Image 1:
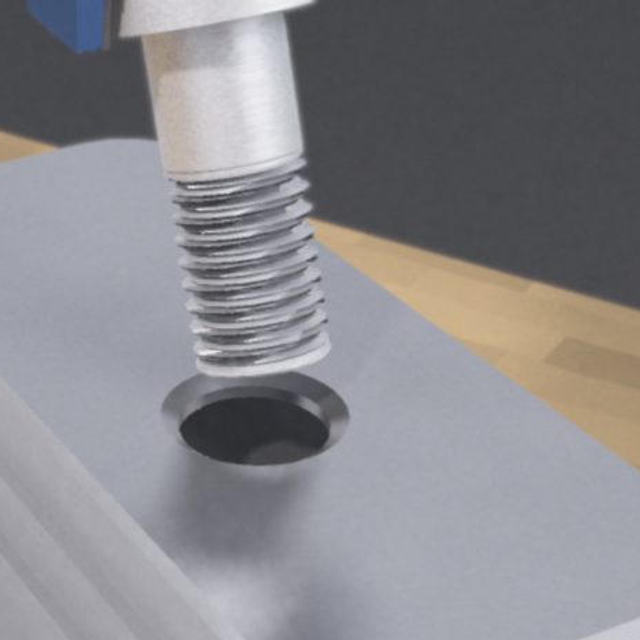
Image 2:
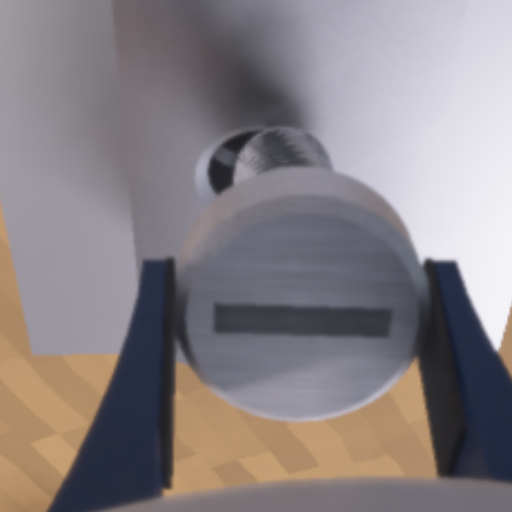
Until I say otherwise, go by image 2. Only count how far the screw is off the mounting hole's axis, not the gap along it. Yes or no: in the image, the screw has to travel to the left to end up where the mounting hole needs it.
Yes

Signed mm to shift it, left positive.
4.0 mm

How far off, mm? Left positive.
-4.0 mm

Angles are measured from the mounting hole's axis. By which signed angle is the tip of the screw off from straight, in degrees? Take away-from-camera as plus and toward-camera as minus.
+19°

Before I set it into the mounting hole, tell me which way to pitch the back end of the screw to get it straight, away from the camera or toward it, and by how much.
Away from the camera by 19°

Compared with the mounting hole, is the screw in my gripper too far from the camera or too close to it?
It's too close to the camera.

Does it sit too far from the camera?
No.

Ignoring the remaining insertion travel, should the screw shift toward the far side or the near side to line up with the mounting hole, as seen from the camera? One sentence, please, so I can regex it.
It should shift toward the far side.
